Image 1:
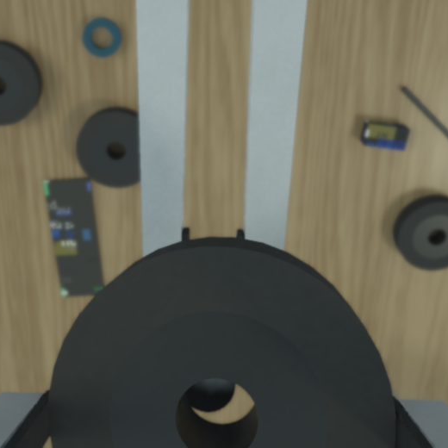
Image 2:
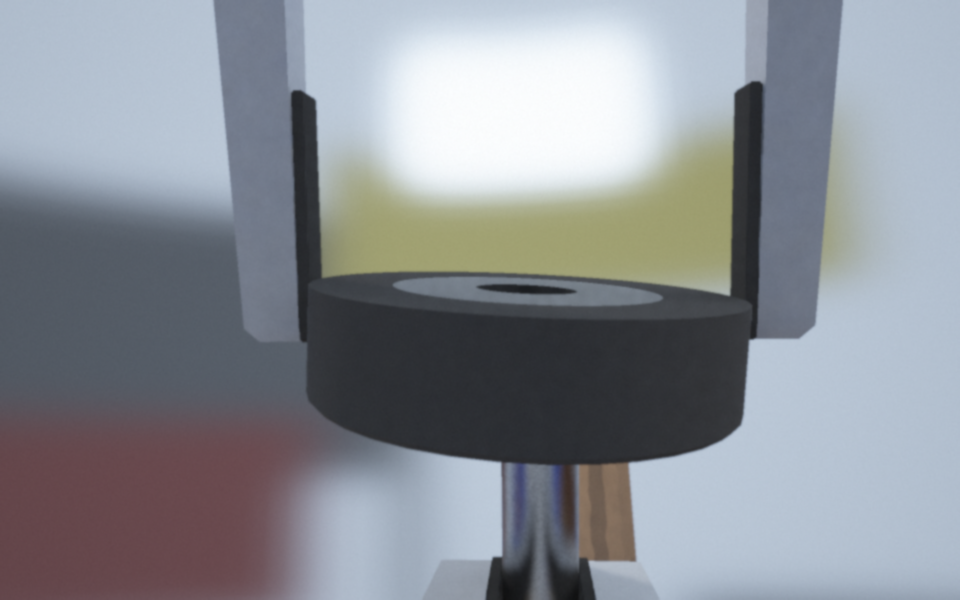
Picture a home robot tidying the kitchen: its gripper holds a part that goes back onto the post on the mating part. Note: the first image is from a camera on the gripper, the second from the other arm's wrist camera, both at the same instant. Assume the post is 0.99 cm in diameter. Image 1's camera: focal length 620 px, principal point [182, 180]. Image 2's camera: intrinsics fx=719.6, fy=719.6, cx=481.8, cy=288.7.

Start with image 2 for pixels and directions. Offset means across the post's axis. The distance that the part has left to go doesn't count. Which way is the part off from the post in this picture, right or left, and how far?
Left, 2 mm
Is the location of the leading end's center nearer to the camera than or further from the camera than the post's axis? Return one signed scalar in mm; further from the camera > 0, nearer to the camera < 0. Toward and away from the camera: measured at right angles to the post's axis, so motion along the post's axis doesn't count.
-1
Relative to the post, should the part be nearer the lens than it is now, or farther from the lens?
Farther
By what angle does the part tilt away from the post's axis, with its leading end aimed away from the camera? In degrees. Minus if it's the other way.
0
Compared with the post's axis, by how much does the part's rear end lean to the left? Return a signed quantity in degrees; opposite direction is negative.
-3
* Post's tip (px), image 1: [207, 385]
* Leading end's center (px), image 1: [220, 387]
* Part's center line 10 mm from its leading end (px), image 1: [217, 410]
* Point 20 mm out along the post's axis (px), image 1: [205, 434]
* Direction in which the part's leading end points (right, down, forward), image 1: [0.11, -0.03, 0.99]
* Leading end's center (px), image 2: [521, 396]
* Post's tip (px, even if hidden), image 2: [539, 430]
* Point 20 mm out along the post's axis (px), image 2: [538, 273]
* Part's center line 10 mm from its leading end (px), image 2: [525, 316]
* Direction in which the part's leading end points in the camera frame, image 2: [-0.04, 0.99, 0.10]
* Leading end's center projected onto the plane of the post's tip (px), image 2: [521, 434]
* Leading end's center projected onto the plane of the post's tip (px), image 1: [220, 377]
